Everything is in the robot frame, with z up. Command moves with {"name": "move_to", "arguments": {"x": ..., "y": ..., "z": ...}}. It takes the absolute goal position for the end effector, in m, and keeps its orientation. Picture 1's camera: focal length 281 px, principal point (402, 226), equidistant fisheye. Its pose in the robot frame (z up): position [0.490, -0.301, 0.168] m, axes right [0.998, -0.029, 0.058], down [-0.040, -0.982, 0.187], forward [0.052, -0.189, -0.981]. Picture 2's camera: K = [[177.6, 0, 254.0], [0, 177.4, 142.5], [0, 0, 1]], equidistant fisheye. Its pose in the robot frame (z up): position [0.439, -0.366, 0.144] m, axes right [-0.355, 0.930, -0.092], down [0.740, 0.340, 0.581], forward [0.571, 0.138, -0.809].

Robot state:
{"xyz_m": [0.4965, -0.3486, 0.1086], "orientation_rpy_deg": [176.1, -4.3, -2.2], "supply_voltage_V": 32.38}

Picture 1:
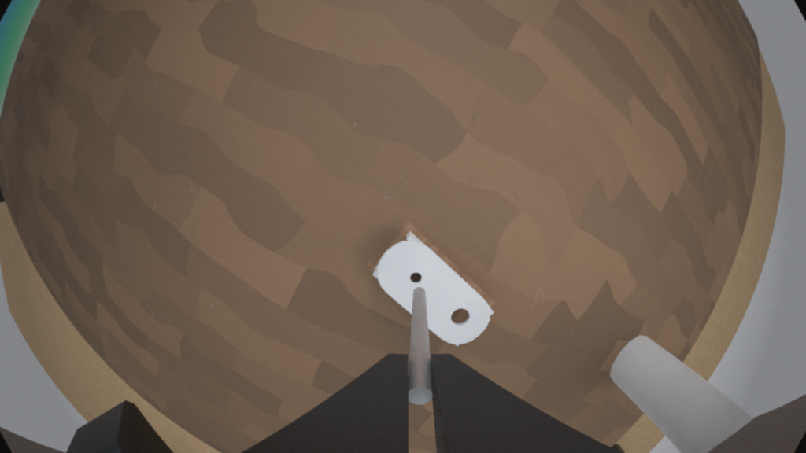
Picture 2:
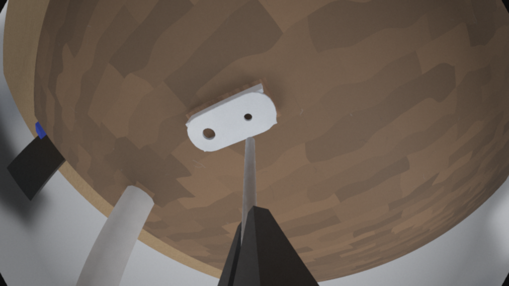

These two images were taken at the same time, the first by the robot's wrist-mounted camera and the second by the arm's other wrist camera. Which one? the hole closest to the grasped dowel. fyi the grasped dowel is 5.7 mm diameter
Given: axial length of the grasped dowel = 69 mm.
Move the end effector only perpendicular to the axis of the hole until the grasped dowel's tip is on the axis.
{"name": "move_to", "arguments": {"x": 0.4958, "y": -0.3513, "z": 0.1087}}
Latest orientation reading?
[176.1, -4.3, -2.2]
